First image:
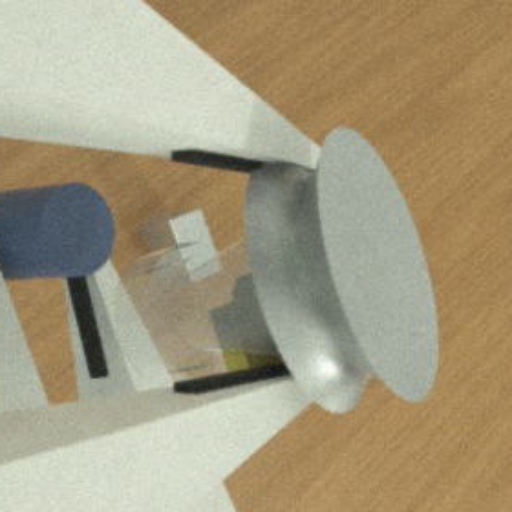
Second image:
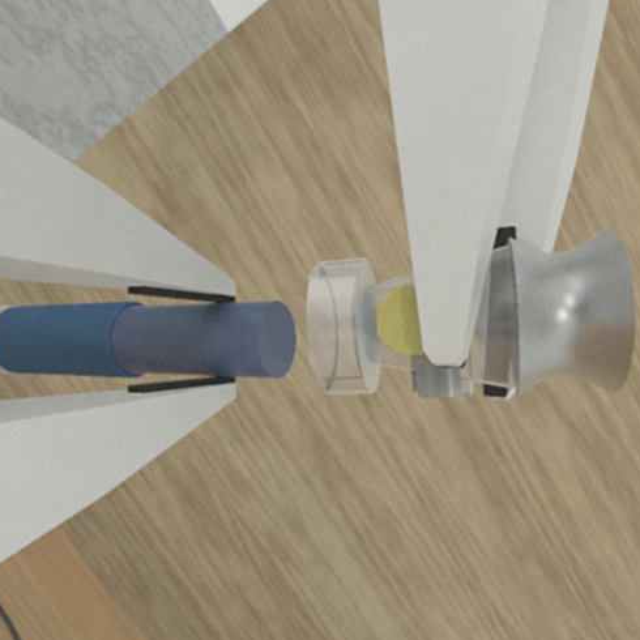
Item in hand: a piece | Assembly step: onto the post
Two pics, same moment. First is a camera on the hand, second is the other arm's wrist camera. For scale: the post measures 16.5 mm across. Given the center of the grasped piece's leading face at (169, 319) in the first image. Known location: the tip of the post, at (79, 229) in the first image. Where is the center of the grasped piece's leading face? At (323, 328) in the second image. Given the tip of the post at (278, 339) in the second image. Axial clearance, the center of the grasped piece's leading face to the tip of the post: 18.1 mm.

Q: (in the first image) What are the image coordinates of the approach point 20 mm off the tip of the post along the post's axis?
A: (167, 221)
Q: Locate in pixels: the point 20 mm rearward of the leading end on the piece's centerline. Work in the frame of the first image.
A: (258, 296)
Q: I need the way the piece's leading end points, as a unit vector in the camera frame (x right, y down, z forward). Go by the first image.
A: [-0.82, 0.22, 0.53]
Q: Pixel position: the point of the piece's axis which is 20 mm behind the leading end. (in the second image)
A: (443, 321)
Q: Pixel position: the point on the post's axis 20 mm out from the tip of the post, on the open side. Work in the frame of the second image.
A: (367, 339)
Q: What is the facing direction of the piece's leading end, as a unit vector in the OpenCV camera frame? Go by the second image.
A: [-0.94, 0.05, 0.35]
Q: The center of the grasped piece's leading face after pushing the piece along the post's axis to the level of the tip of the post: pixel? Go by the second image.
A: (236, 329)
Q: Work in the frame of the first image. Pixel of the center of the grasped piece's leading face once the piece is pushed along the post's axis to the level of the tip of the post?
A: (90, 321)
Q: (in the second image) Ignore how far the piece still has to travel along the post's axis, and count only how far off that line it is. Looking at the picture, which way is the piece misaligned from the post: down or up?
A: Up
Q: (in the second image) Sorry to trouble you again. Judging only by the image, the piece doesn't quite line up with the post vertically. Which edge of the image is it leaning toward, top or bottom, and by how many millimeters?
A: Top, 2.1 mm
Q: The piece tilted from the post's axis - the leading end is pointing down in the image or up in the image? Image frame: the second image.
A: down
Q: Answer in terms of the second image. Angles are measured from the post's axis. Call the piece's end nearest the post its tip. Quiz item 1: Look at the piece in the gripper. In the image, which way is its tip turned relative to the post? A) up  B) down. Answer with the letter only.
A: B
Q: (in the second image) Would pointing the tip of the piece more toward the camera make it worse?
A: Yes
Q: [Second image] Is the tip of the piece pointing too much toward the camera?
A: Yes
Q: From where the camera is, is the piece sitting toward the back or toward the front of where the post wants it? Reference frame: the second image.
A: front
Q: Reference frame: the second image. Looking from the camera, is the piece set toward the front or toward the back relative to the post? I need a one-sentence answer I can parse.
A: It is set toward the front.
